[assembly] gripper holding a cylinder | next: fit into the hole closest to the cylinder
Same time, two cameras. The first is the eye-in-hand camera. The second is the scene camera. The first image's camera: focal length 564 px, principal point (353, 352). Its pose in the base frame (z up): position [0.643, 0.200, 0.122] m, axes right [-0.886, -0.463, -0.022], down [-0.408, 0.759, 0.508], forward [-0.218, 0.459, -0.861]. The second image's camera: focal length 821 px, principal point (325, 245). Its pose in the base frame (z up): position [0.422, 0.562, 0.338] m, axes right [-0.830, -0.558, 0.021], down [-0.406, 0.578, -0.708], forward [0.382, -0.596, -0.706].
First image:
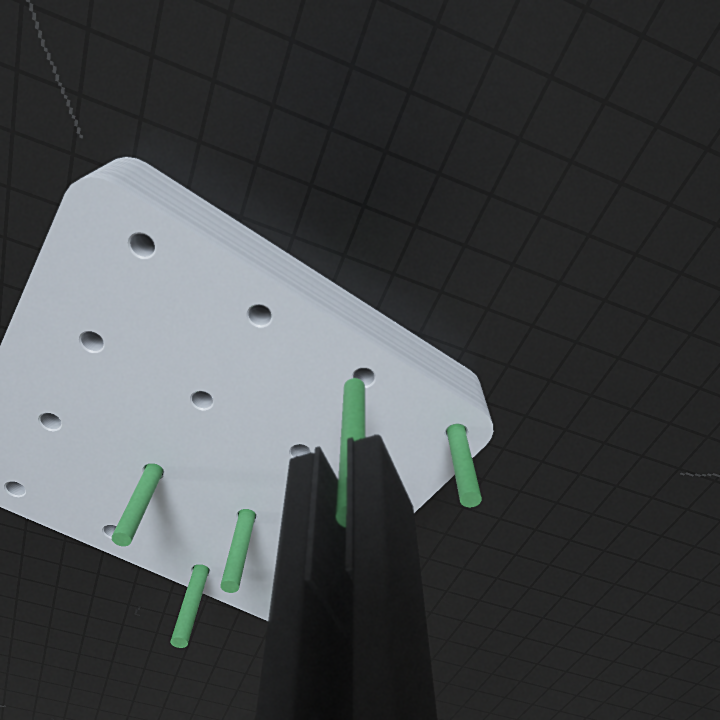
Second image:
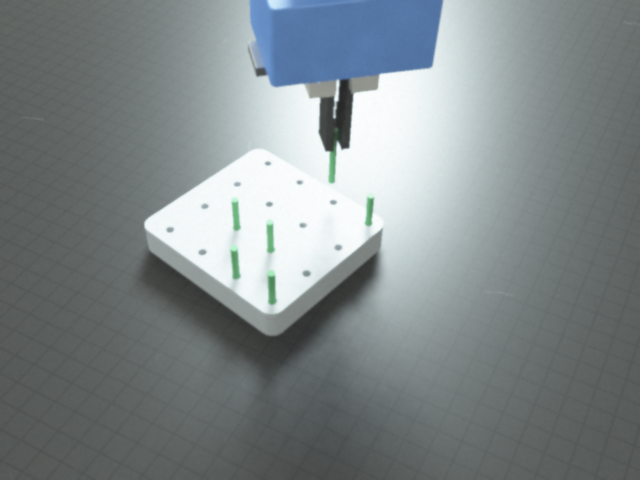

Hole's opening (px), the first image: (363, 377)
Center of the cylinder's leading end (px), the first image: (354, 387)
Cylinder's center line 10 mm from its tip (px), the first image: (353, 415)
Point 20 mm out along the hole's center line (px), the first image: (363, 435)
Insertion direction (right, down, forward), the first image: [0.02, -0.51, 0.86]
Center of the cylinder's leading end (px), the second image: (331, 181)
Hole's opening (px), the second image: (333, 202)
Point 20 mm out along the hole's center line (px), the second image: (334, 175)
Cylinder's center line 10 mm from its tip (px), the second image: (332, 167)
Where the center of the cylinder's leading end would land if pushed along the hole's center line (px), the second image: (331, 196)
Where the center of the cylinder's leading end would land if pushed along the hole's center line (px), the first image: (355, 358)
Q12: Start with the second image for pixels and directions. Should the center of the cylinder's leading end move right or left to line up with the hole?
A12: Right
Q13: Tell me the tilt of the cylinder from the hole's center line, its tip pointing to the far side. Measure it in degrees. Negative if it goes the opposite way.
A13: -3
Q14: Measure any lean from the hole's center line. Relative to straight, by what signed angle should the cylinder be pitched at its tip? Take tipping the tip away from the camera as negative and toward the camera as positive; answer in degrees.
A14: -3°
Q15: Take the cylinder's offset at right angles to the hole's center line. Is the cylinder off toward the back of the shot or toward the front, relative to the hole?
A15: Toward the back
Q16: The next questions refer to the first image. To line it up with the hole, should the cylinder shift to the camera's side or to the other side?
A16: the other side
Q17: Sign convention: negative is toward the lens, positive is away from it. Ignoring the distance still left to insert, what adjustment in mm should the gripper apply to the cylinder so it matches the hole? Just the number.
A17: 5.0
